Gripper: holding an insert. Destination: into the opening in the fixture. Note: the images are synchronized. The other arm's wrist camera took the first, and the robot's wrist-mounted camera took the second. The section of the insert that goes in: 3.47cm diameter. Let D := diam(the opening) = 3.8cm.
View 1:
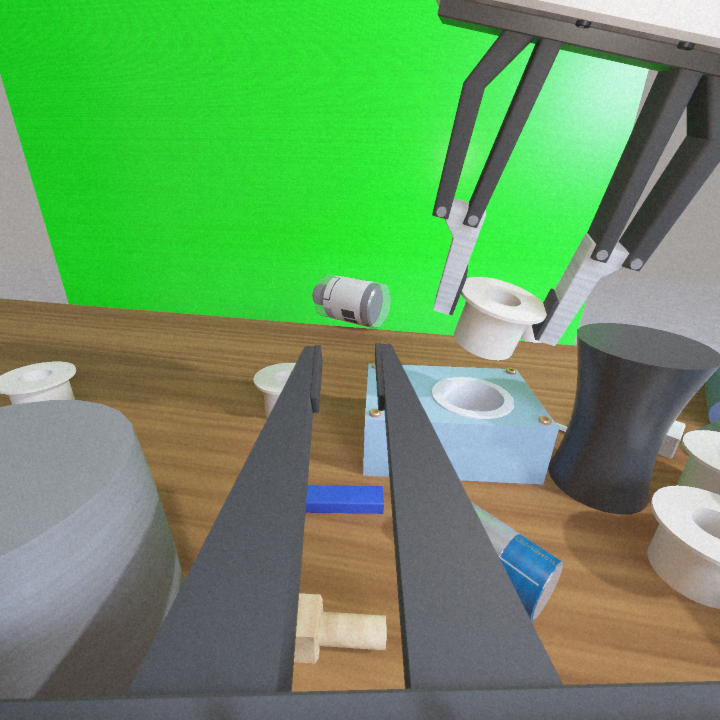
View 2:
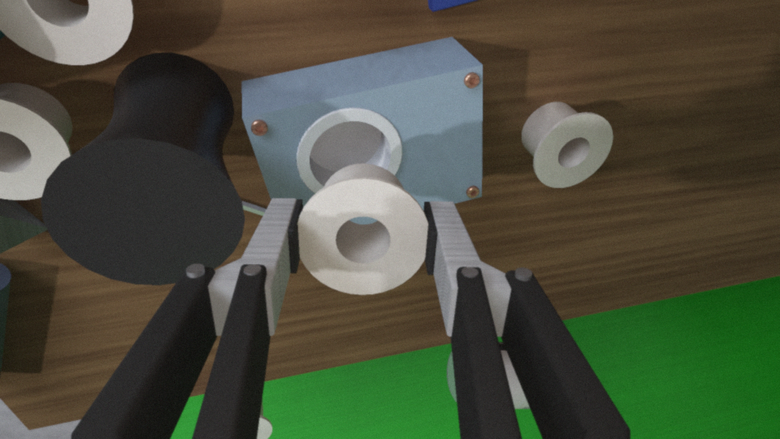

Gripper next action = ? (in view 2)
Tilt the insert's back end 9 degrees to the right and 13 degrees away from the viewer, pivoting on its leading end. Then push it straight in.
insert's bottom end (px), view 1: (482, 341)
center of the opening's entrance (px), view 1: (472, 395)
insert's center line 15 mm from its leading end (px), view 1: (492, 319)
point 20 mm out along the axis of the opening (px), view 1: (476, 365)
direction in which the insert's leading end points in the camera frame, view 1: [-0.19, 0.79, 0.59]
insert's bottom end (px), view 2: (363, 203)
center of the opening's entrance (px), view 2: (350, 158)
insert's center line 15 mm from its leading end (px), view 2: (363, 221)
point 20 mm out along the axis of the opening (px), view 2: (359, 182)
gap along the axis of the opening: 35 mm
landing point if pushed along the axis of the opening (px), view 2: (348, 159)
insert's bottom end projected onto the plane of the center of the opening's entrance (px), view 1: (474, 395)
